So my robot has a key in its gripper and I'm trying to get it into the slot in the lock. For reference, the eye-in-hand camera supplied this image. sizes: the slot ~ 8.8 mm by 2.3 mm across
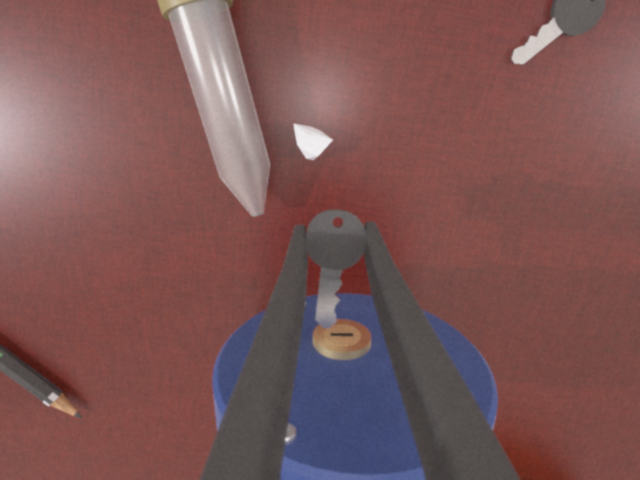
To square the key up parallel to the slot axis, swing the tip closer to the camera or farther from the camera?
farther
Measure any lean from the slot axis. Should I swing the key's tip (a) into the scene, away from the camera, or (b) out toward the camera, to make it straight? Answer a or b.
a
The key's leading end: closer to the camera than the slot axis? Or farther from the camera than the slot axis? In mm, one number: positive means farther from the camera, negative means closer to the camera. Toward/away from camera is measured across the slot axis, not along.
-0.4
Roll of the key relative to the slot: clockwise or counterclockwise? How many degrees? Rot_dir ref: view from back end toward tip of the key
0 deg
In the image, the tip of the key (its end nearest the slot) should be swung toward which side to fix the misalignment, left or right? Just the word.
right
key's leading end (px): (325, 327)
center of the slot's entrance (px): (341, 334)
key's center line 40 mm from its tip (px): (337, 223)
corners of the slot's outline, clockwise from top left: (330, 332), (353, 333), (353, 336), (330, 336)
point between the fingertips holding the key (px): (335, 242)
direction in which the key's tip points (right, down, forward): [-0.10, 0.98, 0.17]
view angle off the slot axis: 56 deg
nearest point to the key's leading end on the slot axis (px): (342, 327)
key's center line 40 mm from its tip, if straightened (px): (328, 227)
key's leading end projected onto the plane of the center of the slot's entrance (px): (325, 334)
